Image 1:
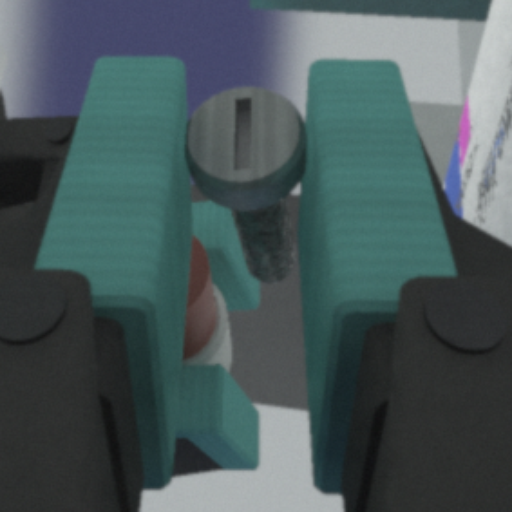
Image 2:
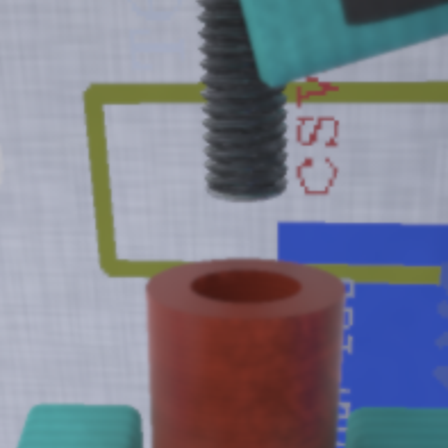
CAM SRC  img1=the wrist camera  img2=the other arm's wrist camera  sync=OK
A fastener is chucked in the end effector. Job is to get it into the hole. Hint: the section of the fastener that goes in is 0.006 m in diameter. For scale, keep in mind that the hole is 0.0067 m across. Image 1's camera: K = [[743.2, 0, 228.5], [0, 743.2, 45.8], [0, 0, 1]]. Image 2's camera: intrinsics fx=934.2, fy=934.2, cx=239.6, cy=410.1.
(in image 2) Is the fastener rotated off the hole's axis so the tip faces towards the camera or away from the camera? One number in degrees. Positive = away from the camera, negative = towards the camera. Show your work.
If it were straight, the fastener would be seen about 78° from end-on
It's seen about 73° from end-on
Its rear end leans 78 - 73 = 5° towards the camera, so its tip points away from the camera
Answer: 5
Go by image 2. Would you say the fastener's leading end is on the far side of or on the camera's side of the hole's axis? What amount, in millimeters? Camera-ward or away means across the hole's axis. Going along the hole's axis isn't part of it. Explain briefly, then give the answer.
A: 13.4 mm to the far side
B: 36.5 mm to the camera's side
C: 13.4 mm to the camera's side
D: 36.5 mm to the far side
Image 2: tip at (246, 190), hole at (245, 285)
Image 1: tip at (271, 260), hole at (160, 269)
Let g be the gap along the axis, d the offset away from image 2's camera, and s the offset to the right in image 2
s ≈ 0.0 mm
In image 2 it looks 6.7 mm out along the axis: 0.95 g + 0.3 d = 6.7
In image 1 it looks 12.6 mm across the axis (right is positive): 0.94 d - 0.33 s = 12.6
Solving: g = 2.8 mm, d = 13.4 mm
Answer: A
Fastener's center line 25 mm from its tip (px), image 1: (244, 141)
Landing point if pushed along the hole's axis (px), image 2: (246, 229)
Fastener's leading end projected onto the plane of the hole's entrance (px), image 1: (270, 270)
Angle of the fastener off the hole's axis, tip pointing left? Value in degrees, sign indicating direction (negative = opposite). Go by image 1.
-5
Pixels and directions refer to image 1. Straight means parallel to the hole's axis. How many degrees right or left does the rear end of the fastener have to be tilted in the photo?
5° right.
